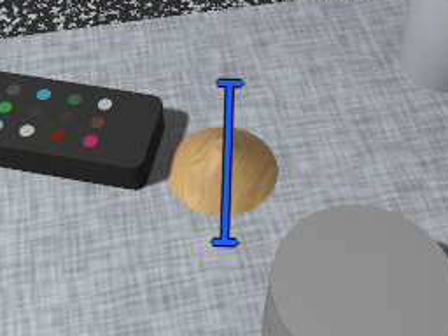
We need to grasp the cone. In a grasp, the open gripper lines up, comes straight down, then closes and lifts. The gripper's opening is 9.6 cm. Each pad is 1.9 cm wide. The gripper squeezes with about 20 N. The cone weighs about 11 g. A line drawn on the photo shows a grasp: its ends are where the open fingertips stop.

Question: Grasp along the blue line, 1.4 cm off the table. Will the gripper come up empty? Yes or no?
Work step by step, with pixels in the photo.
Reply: Open fingertips: [224, 242] and [229, 83]
Way in: clear.
The fingers overlap it by 0.6 cm from their tips.
They meet a corner or a slope.
That's too steep for friction to hold.
Answer: Yes
